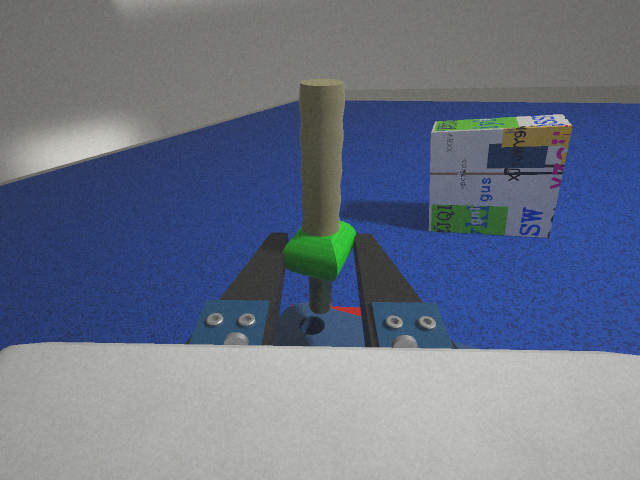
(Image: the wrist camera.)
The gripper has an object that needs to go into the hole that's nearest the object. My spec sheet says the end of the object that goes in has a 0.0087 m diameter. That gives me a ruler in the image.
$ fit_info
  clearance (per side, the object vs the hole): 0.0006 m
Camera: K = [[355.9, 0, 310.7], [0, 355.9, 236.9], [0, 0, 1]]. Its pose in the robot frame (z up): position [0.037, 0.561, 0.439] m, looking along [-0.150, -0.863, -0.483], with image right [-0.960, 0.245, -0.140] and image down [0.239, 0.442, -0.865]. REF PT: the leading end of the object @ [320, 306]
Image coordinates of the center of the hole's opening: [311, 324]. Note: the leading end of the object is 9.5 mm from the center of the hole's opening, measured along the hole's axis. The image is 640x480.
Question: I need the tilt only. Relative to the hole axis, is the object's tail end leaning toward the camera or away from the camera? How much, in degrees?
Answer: 0°
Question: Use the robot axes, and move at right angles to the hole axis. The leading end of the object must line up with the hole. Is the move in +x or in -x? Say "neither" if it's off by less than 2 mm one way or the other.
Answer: +x
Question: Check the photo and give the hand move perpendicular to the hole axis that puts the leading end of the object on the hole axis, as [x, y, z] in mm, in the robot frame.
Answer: [3.2, -0.5, 0.4]
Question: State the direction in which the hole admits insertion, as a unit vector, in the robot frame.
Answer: [0.11, -0.09, -0.99]
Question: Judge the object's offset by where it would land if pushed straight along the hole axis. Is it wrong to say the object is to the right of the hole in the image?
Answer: No
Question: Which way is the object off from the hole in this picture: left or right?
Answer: right
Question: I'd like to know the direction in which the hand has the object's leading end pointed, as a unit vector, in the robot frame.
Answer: [0.11, -0.09, -0.99]
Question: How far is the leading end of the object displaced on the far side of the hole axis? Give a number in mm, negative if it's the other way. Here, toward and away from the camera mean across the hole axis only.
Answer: +0.3
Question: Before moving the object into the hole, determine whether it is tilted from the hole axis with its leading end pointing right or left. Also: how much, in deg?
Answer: 0°
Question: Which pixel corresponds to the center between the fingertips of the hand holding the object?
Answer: [320, 239]
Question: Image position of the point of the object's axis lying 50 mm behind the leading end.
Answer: [321, 189]
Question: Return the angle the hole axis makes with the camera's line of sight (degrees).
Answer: 44°
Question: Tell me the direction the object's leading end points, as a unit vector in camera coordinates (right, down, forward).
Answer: [0.01, 0.85, 0.53]
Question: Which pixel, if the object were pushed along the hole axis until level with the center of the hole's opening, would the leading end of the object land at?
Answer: [320, 324]
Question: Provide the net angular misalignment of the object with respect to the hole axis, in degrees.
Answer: 0°
